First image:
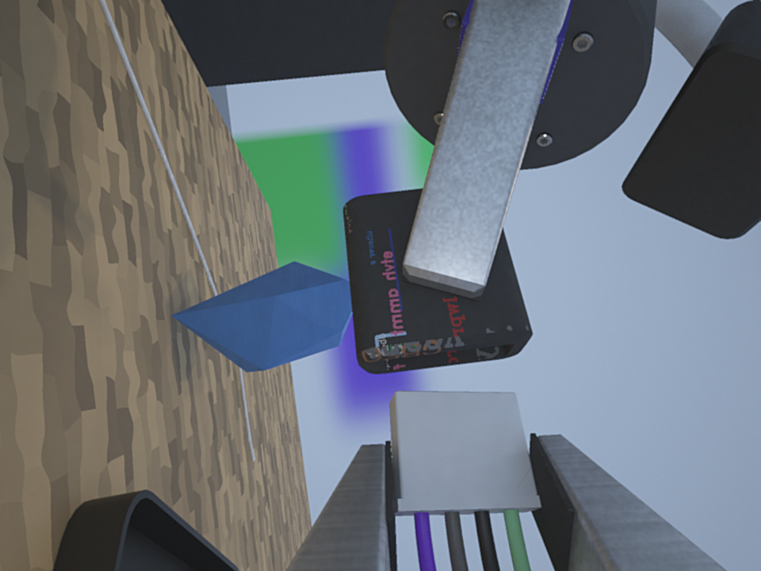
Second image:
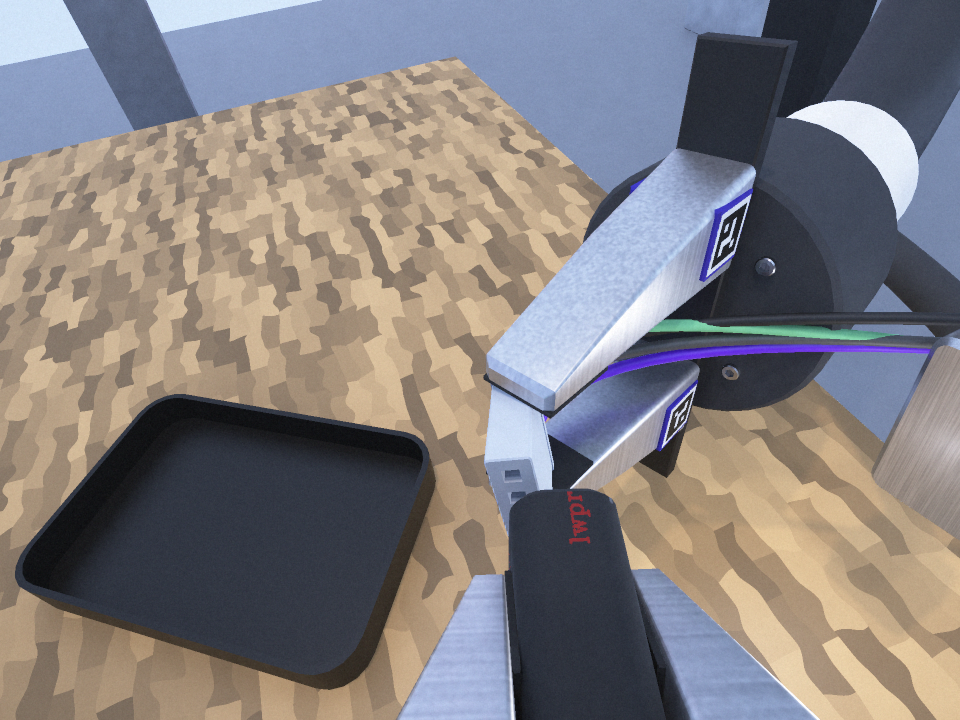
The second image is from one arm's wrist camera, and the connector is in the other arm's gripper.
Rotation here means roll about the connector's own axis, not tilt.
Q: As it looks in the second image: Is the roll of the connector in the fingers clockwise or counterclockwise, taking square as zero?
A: Counterclockwise
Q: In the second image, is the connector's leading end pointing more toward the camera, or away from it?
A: Toward
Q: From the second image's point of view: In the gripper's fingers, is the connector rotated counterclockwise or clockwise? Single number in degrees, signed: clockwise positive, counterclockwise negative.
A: -11
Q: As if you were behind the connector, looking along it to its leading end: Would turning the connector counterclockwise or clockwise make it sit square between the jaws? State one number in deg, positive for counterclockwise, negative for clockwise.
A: 11
